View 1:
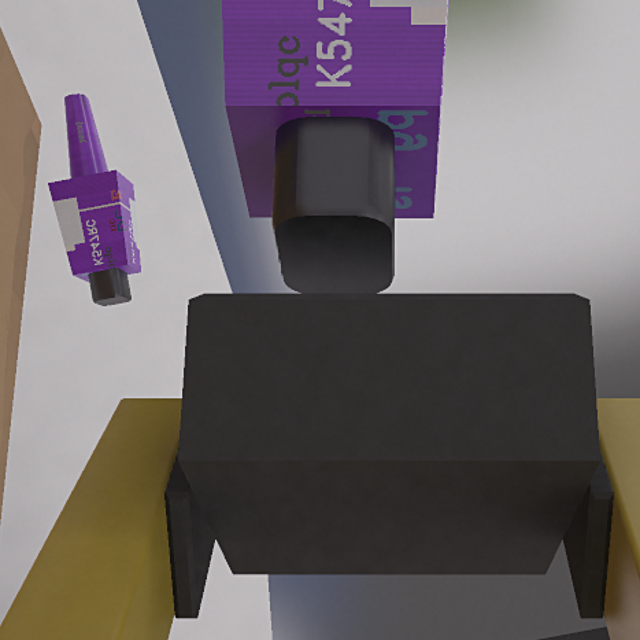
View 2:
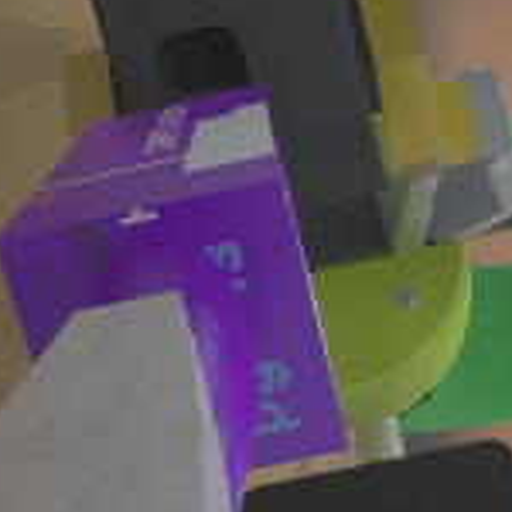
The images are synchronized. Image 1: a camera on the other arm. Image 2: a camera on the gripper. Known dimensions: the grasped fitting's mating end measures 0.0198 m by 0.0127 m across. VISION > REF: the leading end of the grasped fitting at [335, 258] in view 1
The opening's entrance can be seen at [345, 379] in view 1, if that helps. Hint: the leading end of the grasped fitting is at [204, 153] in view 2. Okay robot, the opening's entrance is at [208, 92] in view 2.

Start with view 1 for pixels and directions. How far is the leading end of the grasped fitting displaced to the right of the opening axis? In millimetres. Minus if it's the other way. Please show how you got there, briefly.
Leading end at [335, 258], opening at [345, 379]
Gap along the axis ≈ 12.1 mm
Pushed straight in, it lands at [333, 361]
Its miss has a component of 12.0 px to the left
Scale that way ≈ 9.5 px/mm
Offset = 12.0 / 9.5 = 1.3 mm
So: -1.3
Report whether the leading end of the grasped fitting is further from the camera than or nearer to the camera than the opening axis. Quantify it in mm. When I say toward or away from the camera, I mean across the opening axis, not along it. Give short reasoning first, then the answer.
View 1: leading end at [335, 258], opening at [345, 379]
View 2: leading end at [204, 153], opening at [208, 92]
Let g be the gap along the axis, d the offset away from view 1's camera, and s the offset to the right in view 1
s ≈ -1.3 mm
In view 1 it looks 13.0 mm out along the axis: 0.93 g - 0.37 d = 13.0
In view 2 it looks 8.4 mm out along the axis: 0.32 g - 0.84 d - 0.43 s = 8.4
Solving: g = 12.1 mm, d = -4.7 mm
So: 4.7 mm nearer
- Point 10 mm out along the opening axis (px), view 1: [346, 294]
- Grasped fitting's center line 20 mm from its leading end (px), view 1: [338, 98]
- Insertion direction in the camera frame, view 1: [0.00, 0.92, -0.38]
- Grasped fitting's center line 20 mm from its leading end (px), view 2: [195, 217]
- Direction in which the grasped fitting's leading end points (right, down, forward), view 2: [0.00, -0.25, 0.97]
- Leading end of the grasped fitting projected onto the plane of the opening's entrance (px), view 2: [210, 124]
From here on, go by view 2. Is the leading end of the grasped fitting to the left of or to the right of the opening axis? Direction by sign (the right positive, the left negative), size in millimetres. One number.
1.0
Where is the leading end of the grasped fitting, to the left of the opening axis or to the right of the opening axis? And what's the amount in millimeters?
1.0 mm right
